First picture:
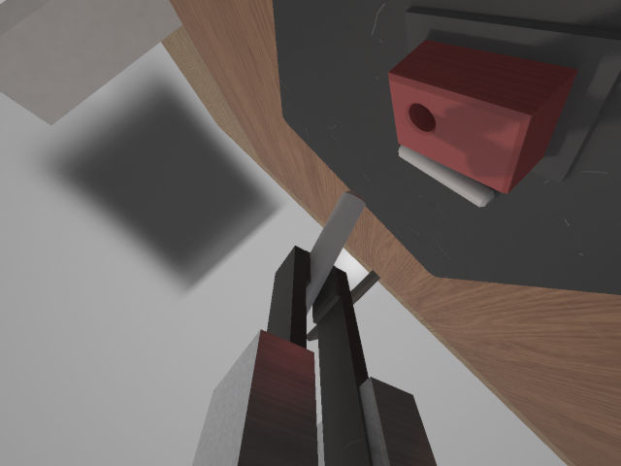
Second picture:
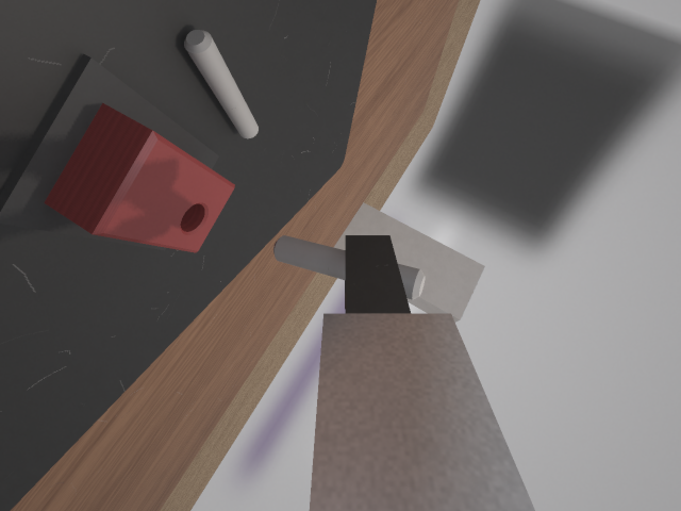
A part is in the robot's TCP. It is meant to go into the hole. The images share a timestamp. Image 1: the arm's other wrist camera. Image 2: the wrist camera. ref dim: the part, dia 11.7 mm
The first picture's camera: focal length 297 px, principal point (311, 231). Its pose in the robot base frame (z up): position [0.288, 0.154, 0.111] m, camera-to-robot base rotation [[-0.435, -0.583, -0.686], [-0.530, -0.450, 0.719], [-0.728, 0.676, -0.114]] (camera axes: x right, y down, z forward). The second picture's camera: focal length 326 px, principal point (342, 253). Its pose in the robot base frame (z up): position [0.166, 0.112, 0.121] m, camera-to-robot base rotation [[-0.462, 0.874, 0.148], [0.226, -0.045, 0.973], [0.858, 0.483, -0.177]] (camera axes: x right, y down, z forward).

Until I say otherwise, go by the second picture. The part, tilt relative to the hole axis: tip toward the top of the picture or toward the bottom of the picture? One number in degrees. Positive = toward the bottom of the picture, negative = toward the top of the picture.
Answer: 12

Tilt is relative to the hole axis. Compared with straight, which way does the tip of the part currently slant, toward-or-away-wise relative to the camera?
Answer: Away from the camera
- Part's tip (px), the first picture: (356, 195)
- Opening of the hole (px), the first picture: (420, 119)
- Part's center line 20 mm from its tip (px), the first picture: (334, 234)
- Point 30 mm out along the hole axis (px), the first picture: (371, 164)
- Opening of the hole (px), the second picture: (195, 219)
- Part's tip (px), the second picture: (278, 247)
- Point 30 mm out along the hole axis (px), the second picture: (247, 250)
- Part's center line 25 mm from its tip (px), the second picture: (328, 260)
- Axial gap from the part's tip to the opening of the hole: 42.2 mm
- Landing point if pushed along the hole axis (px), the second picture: (203, 203)
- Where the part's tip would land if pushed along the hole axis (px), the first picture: (421, 134)
